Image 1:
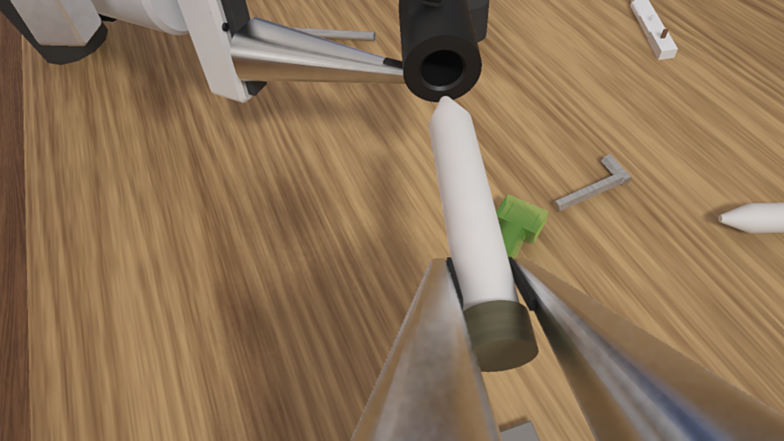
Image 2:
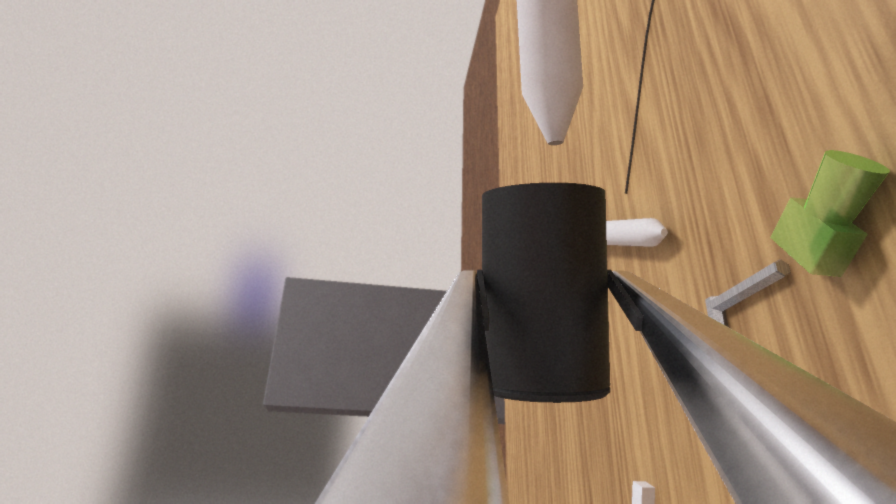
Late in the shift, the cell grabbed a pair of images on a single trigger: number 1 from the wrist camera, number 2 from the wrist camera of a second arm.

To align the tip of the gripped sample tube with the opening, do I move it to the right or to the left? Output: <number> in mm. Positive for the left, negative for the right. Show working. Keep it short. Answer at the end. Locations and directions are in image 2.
Tip at (555, 143), opening at (542, 194)
Gap along the axis ≈ 15.8 mm
Pushed straight in, it lands at (556, 195)
Its miss has a component of 14.0 px to the right
Scale that way ≈ 3.42 px/mm
Offset = 14.0 / 3.42 = 4.1 mm
=> 4.1
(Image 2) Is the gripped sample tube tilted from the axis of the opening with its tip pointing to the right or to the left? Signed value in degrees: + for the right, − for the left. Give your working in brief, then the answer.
Tip at (555, 143)
30 mm back along its center line: (549, 48)
If it were straight, that would be at (554, 46)
The difference has a component of 4.3 px to the left
At about 3.34 px/mm, that's 4.3 / 3.34 = 1.3 mm
Its back end leans asin(1.3 / 30) = 2° that way, so its tip points to the right
=> 2
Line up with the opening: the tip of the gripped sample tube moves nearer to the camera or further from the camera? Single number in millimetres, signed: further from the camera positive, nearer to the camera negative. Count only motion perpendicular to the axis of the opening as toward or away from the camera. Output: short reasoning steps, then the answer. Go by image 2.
Image 2: tip at (555, 143), opening at (542, 194)
Image 1: tip at (445, 100), opening at (442, 70)
Let g be the gap along the axis, d the offset away from image 2's camera, and s the offset to the right in image 2
s ≈ 4.1 mm
In image 2 it looks 15.4 mm out along the axis: 0.98 g - 0.18 d = 15.4
In image 1 it looks -0.7 mm across the axis (right is positive): 0.93 d - 0.37 s = -0.7
Solving: g = 15.9 mm, d = 0.9 mm
=> -0.9
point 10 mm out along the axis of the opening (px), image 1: (444, 84)
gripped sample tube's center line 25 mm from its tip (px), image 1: (453, 137)
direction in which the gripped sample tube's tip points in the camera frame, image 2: [0.04, 0.99, -0.12]
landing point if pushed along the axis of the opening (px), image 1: (441, 78)
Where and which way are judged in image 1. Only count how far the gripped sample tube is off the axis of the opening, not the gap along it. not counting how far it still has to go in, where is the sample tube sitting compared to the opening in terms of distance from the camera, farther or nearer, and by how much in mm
farther, 4.1 mm
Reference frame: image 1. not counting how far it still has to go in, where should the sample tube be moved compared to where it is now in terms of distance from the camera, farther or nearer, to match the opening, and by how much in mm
nearer, 4.1 mm
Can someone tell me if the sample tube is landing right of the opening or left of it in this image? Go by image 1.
It's landing left of it.
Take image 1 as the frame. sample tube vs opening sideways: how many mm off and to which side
0.7 mm, left
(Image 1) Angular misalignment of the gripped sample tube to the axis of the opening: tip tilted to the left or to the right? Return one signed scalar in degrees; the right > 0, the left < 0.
-2
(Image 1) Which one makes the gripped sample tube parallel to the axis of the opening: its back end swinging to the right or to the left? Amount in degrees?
left, 2°
